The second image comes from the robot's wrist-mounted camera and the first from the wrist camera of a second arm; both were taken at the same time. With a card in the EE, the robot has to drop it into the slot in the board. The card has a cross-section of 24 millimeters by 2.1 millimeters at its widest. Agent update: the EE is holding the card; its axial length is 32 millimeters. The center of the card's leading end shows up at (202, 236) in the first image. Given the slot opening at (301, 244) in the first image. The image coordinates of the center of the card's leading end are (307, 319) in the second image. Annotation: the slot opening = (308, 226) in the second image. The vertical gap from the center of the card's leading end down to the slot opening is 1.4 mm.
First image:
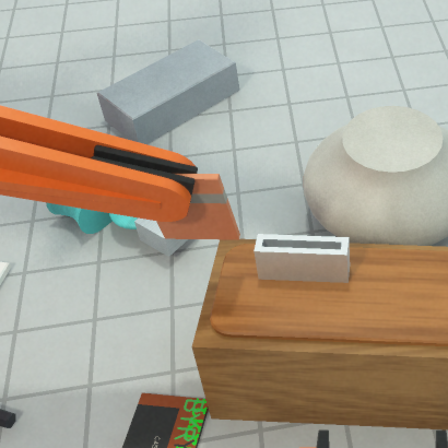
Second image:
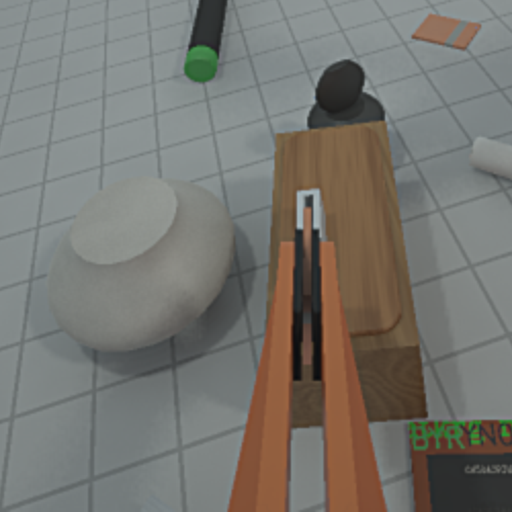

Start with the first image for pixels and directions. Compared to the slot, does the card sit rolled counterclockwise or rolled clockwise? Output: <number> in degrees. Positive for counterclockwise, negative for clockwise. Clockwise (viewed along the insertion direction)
0
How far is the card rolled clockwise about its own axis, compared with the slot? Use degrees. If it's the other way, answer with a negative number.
0
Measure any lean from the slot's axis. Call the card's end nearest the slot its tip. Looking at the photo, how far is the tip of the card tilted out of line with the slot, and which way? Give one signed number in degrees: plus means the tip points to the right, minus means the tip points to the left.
5°
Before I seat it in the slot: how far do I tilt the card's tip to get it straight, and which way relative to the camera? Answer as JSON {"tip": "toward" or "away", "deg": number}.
{"tip": "toward", "deg": 8}
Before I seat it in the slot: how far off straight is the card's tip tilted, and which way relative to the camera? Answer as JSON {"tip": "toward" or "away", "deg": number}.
{"tip": "away", "deg": 8}
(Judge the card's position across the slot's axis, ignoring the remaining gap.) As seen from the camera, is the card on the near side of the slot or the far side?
far
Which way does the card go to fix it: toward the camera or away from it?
Toward the camera, 9.1 mm.
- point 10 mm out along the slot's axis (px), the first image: (299, 222)
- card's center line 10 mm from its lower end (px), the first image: (195, 219)
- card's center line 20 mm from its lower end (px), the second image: (307, 277)
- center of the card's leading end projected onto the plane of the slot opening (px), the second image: (307, 322)
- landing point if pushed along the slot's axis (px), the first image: (203, 239)
